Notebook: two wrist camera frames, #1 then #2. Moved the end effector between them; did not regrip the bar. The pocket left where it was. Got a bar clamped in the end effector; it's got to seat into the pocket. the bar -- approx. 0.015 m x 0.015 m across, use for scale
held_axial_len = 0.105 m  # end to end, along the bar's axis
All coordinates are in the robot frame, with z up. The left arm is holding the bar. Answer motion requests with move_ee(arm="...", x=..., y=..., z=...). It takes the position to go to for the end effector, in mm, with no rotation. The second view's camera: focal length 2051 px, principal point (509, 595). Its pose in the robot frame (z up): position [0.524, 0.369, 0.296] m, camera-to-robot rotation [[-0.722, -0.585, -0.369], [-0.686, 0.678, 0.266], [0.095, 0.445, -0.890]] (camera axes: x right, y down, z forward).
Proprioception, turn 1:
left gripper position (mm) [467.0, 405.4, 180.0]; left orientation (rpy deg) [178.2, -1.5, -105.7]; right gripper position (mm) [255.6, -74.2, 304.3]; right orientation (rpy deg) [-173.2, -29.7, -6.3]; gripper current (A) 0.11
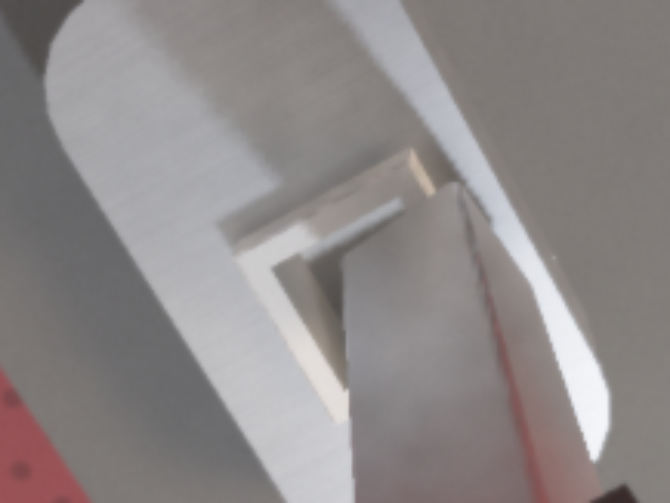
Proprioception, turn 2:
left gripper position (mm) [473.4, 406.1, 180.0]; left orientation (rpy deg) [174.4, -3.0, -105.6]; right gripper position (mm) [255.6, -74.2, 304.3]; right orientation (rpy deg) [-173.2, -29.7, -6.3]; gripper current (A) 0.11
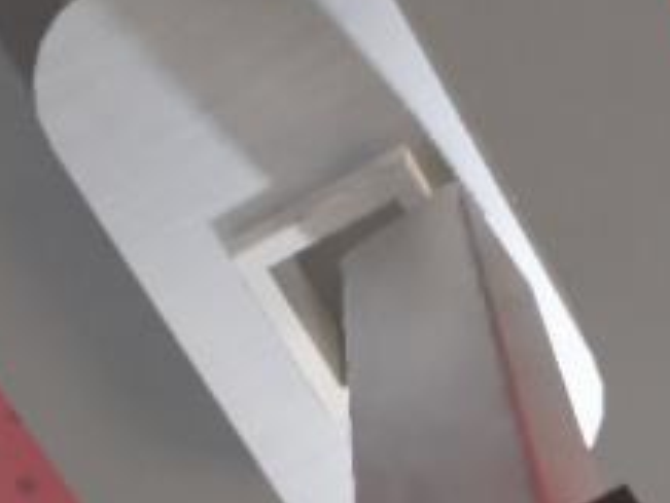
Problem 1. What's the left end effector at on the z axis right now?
180.0 mm
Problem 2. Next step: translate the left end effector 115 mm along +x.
move_ee(arm="left", x=588.4, y=406.1, z=180.0)
